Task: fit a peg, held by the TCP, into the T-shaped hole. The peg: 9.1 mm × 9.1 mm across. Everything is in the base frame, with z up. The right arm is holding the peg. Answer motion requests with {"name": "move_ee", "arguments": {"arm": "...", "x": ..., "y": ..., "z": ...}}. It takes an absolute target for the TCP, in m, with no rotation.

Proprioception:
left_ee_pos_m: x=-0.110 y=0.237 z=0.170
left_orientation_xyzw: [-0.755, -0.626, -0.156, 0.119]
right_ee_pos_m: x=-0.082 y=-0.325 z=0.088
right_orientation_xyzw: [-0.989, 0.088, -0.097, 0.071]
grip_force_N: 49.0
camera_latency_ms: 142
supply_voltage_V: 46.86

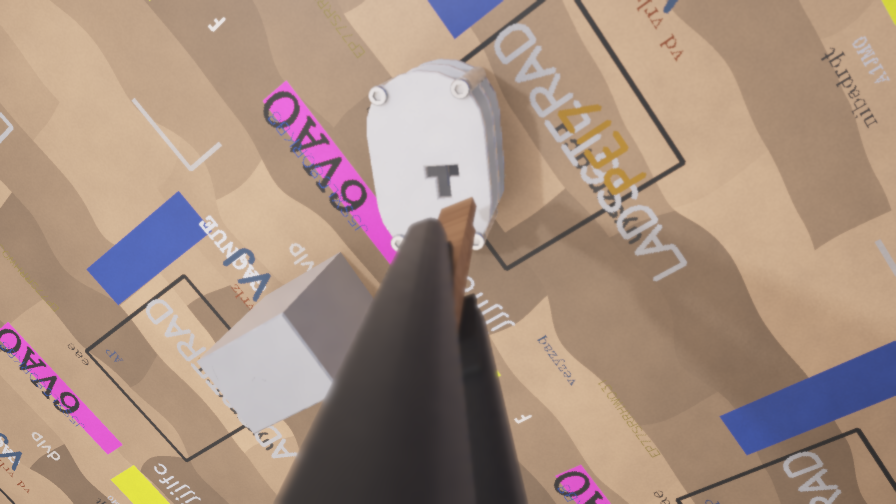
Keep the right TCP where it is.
{"name": "move_ee", "arguments": {"arm": "right", "x": -0.082, "y": -0.325, "z": 0.088}}
